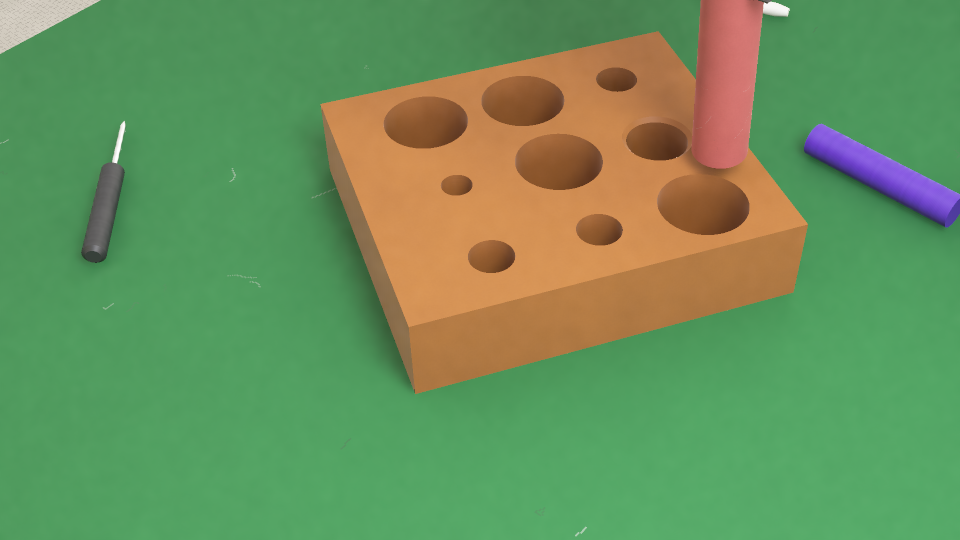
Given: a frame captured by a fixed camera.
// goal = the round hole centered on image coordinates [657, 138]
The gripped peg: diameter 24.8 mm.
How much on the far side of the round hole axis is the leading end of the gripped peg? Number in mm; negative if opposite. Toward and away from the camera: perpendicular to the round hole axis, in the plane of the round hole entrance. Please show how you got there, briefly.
Tip at (719, 152), round hole at (657, 138)
Gap along the axis ≈ 7.5 mm
Pushed straight in, it lands at (717, 165)
Its miss has a component of 21.5 px to the near side
Scale that way ≈ 1.38 px/mm
Offset = 21.5 / 1.38 = 15.6 mm
So: -15.6
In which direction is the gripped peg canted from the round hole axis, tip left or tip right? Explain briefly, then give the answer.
Tip at (719, 152)
50 mm back along its center line: (726, 64)
If it were straight, that would be at (732, 59)
The difference has a component of 5.0 px left
At about 2.43 px/mm, that's 5.0 / 2.43 = 2.1 mm
Its top leans asin(2.1 / 50) = 2° that way, so its tip points right
So: right
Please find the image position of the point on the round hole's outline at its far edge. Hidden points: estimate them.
(660, 119)
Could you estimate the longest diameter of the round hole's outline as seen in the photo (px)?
62 px
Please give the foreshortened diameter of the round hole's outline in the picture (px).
38 px
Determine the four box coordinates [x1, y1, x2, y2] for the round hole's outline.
[626, 119, 688, 157]
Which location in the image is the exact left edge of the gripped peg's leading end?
(695, 151)
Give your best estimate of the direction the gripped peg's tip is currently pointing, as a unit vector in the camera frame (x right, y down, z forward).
[0.08, 0.66, 0.74]
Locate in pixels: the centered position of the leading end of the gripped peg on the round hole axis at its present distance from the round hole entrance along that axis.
(658, 125)
